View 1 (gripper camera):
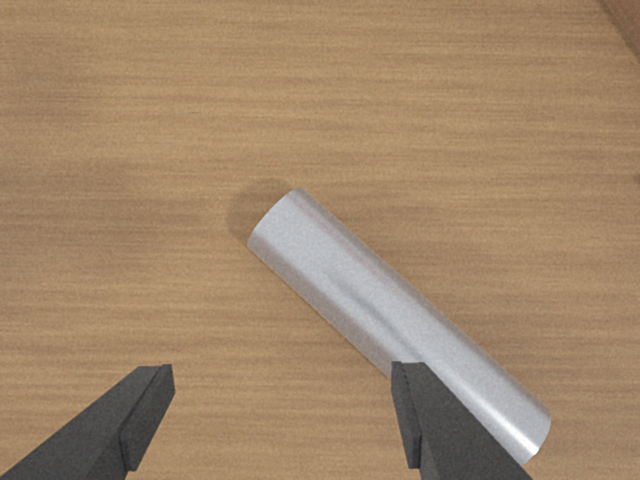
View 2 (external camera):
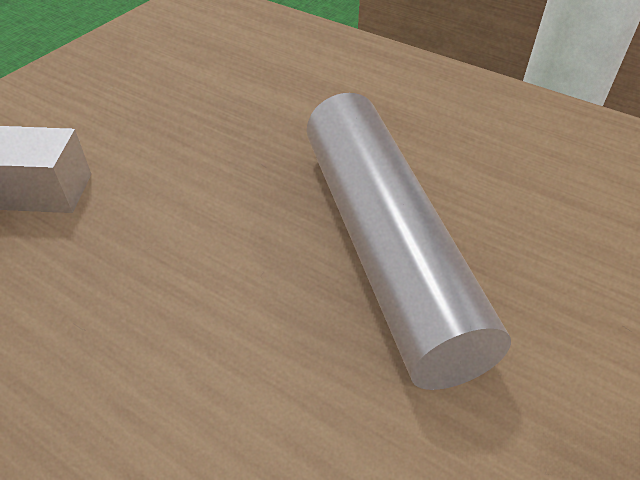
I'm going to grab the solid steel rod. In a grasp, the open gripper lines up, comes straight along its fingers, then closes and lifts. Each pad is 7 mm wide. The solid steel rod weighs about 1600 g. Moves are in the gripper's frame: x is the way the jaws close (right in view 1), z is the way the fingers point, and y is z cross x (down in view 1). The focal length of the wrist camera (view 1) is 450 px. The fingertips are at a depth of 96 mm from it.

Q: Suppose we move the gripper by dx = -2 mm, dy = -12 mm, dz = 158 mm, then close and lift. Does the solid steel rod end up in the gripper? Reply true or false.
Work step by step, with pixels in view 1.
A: Open fingertips: [261, 186] and [347, 184]
Their height above the table: 9 mm
Way in: clear.
The fingers overlap it by 37 mm from their tips.
They meet a corner or a slope.
That's too steep for friction to hold.
Answer: false

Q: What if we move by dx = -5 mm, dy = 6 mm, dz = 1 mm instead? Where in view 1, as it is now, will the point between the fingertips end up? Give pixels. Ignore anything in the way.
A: [263, 395]

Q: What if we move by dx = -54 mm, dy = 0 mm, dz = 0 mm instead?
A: [30, 379]

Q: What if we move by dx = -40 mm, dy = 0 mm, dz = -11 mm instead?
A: [65, 412]

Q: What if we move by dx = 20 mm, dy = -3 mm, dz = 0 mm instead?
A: [376, 362]
